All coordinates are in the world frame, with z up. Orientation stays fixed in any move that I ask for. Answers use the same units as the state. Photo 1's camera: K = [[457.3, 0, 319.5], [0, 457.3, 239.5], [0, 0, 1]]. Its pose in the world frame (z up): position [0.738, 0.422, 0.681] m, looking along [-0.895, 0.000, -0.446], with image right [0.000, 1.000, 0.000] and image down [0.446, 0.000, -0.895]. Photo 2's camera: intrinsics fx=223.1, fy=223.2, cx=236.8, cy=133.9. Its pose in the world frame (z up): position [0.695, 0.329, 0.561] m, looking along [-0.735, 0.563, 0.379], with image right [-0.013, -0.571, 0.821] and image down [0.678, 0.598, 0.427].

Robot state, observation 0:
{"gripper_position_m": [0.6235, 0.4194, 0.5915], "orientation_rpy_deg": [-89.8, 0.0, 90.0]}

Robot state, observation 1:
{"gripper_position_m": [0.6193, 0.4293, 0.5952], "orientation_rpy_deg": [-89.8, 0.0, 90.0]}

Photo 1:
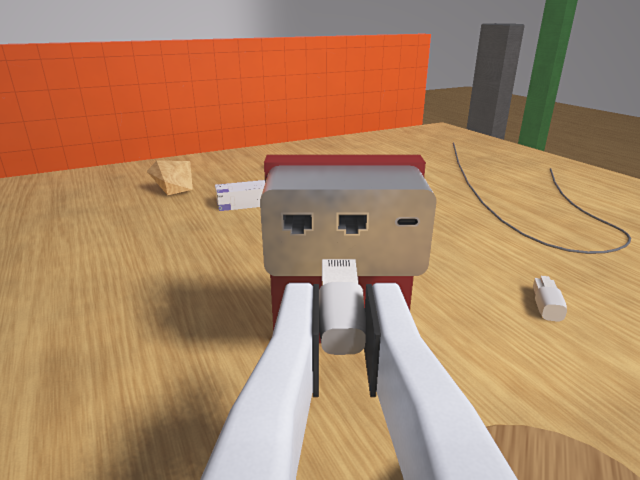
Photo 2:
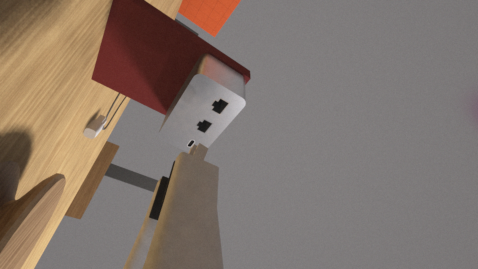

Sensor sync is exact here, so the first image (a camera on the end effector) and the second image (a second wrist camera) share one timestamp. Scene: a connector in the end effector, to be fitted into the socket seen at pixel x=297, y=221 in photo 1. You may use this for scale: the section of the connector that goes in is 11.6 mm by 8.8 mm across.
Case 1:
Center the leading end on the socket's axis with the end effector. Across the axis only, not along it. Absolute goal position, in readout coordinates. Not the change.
[0.6193, 0.4134, 0.5981]

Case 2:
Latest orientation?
[-89.8, 0.0, 90.0]

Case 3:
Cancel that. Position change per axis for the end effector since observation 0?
[-0.0042, 0.0099, 0.0037]

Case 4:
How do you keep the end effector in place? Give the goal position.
[0.6193, 0.4293, 0.5952]
